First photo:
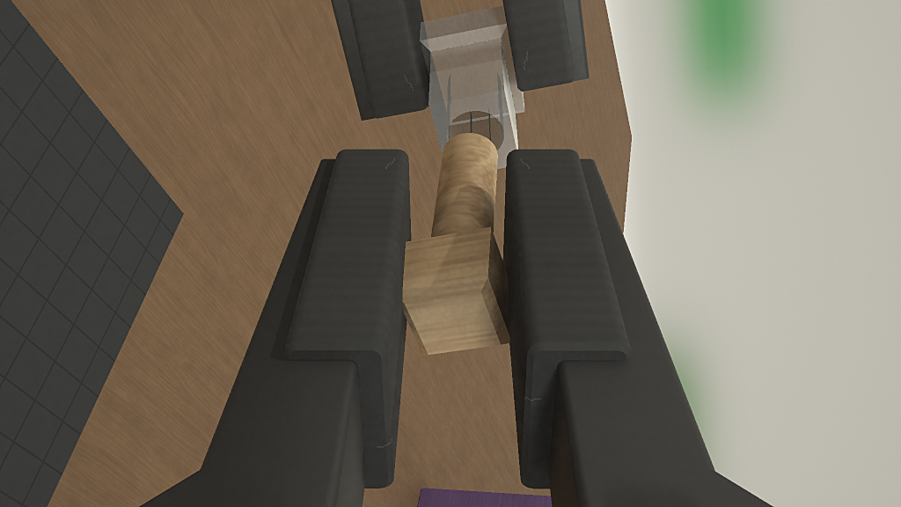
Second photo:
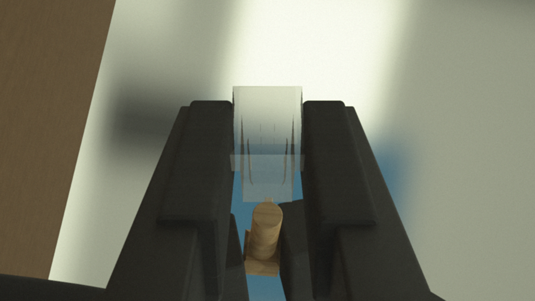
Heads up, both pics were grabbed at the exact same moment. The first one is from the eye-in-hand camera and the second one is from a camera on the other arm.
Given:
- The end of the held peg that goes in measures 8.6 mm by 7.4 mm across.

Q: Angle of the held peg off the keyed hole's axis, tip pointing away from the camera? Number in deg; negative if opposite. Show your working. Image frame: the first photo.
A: If it were straight, the held peg would be seen about 35° from end-on
It's seen about 36° from end-on
Its tail end leans 36 - 35 = 1° away from the camera, so its tip points toward the camera
Final answer: -1
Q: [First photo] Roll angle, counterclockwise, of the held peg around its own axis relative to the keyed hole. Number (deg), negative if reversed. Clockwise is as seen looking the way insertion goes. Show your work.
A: Across its tip, its midline runs from [444, 160] to [496, 149]
Matched to the keyed hole, that would run from [443, 158] to [497, 151]
So it's rolled about 4° counterclockwise
Final answer: 4
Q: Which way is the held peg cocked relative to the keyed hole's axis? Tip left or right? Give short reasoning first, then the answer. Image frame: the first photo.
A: Tip at [470, 155]
30 mm back along its center line: [454, 319]
If it were straight, that would be at [472, 317]
The difference has a component of 19.1 px left
At about 9.23 px/mm, that's 19.1 / 9.23 = 2.1 mm
Its tail end leans asin(2.1 / 30) = 4° that way, so its tip points right
Final answer: Right
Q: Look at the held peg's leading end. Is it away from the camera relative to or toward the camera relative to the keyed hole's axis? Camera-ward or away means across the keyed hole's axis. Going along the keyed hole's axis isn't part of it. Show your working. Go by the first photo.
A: The first photo: tip at [470, 155], keyed hole at [475, 135]
The second photo: tip at [267, 214], keyed hole at [267, 175]
Let g be the gap along the axis, d the offset away from the first photo's camera, and s the offset to the right in the first photo
s ≈ -0.8 mm
In the first photo it looks 2.6 mm out along the axis: 0.56 g + 0.83 d = 2.6
In the second photo it looks 9.5 mm out along the axis: 0.49 g - 0.86 d - 0.16 s = 9.5
Solving: g = 11.3 mm, d = -4.5 mm
Final answer: Toward
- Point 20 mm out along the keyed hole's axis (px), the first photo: [477, 222]
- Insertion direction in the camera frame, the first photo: [0.01, -0.67, 0.75]
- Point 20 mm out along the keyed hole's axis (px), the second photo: [267, 213]
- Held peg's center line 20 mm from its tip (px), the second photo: [262, 245]
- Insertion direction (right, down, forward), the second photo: [0.00, -0.53, -0.85]
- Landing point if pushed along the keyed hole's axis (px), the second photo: [267, 193]
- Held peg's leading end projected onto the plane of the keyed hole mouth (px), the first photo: [469, 109]
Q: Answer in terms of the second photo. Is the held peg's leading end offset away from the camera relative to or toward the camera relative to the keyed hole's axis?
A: Toward
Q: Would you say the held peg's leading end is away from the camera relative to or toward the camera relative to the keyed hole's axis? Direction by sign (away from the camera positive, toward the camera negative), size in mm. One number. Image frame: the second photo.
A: -4.6
